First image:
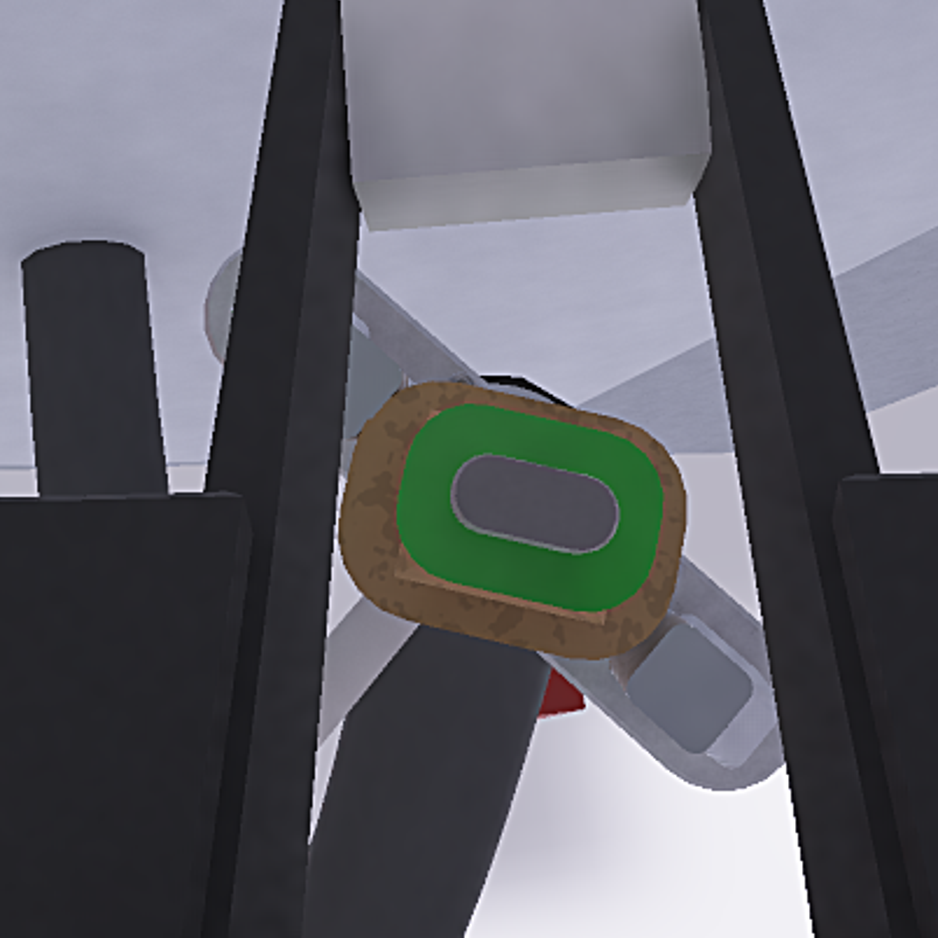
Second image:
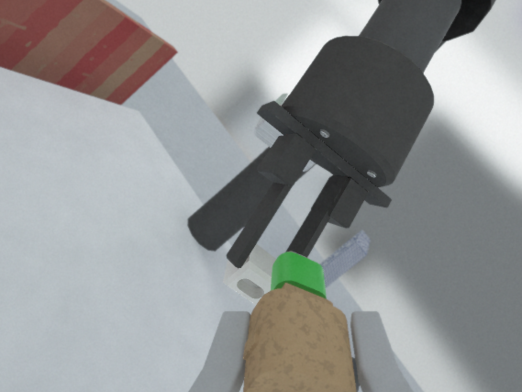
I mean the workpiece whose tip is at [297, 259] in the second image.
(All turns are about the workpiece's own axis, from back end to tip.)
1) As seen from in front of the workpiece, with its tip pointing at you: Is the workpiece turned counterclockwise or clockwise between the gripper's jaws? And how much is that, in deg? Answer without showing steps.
Counterclockwise, 29°
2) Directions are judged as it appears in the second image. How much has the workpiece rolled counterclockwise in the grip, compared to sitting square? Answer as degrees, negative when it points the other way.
-29
